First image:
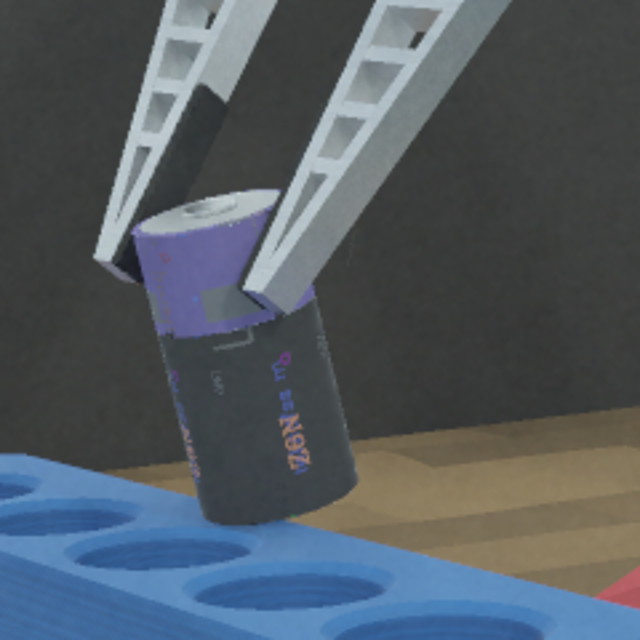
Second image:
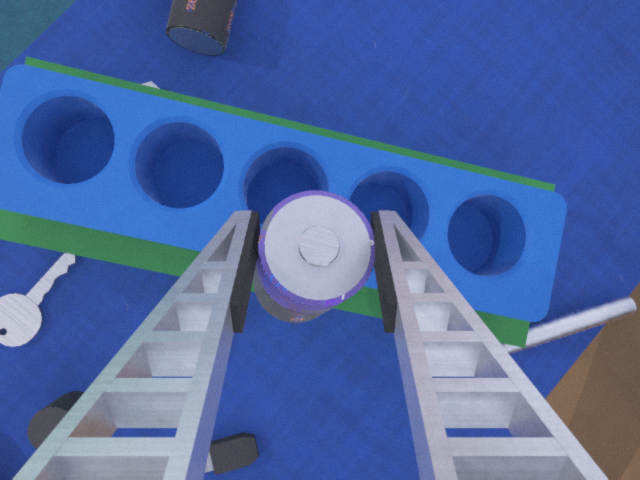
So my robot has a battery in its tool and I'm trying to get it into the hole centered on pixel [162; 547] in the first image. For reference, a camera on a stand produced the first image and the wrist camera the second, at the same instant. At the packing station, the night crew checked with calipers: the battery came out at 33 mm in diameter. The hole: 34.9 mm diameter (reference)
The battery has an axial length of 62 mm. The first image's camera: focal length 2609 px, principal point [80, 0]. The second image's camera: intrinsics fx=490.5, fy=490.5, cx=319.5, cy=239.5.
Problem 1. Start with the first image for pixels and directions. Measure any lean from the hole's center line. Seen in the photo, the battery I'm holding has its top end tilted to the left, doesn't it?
Yes
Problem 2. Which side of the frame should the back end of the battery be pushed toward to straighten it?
Right
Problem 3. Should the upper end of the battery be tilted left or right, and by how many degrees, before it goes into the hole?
Right, 10 degrees
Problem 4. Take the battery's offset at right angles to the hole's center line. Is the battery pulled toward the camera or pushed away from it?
pushed
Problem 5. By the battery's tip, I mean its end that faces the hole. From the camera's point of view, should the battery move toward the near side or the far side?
Toward the near side.
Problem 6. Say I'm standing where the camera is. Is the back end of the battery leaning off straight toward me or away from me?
Toward
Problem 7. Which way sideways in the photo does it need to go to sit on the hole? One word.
left
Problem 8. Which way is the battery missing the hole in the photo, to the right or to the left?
It's missing it to the right.
